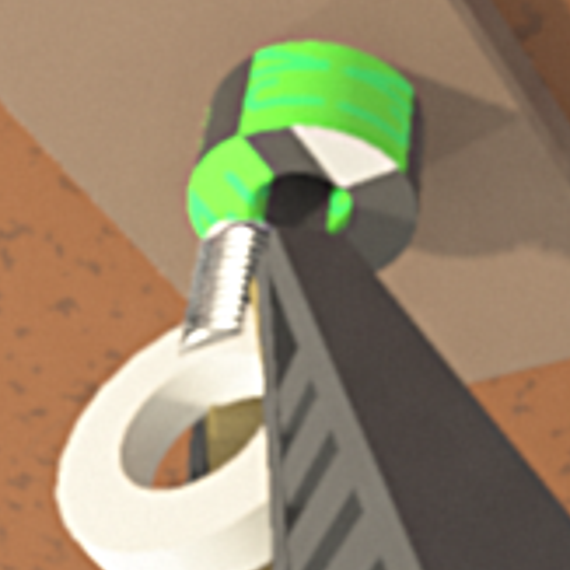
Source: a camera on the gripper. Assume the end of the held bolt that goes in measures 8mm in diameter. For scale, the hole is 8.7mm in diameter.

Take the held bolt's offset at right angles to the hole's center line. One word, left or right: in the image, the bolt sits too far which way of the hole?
left
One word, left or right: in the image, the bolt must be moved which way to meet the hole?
right
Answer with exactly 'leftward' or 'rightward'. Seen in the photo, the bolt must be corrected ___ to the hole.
rightward
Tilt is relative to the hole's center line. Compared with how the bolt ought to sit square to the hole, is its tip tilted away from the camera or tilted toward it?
Away from the camera
